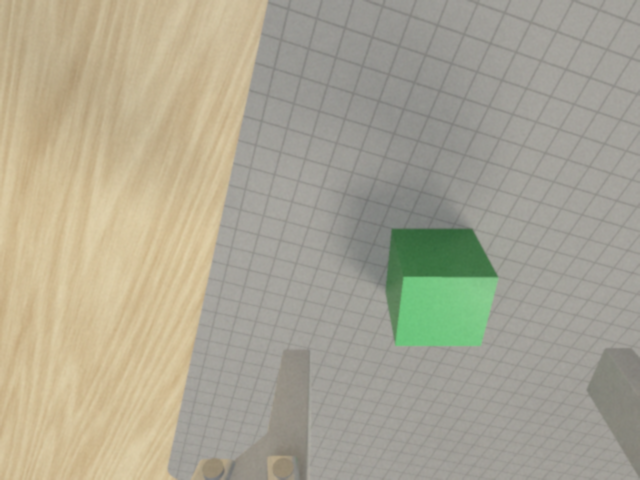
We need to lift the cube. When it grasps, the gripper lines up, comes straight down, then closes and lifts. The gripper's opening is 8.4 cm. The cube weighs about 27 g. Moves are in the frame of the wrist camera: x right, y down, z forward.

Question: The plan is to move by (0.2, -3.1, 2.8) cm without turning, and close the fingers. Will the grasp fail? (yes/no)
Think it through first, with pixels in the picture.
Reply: Open fingertips: (318, 263) and (554, 262)
Their height above the table: 1.8 cm
Way in: clear.
The fingers overlap it by 1.3 cm from their tips.
Width at the pads: 3.0 cm
Once gripped, the pads press on it head-on.
Weight: about 27 g
Center of mass: (434, 285), 1.1 cm horizontally from the middle of where it's gripped
The pads can hold that.
Answer: no

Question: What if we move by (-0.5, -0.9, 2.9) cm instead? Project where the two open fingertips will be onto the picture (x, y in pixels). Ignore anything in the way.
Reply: (297, 324) and (532, 323)

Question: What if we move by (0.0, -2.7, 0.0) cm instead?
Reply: (310, 280) and (595, 278)

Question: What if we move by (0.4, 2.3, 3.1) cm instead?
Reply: (323, 411) and (555, 410)

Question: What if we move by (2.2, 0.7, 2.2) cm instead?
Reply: (376, 374) and (622, 372)

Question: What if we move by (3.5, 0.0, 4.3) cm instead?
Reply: (402, 340) and (618, 339)
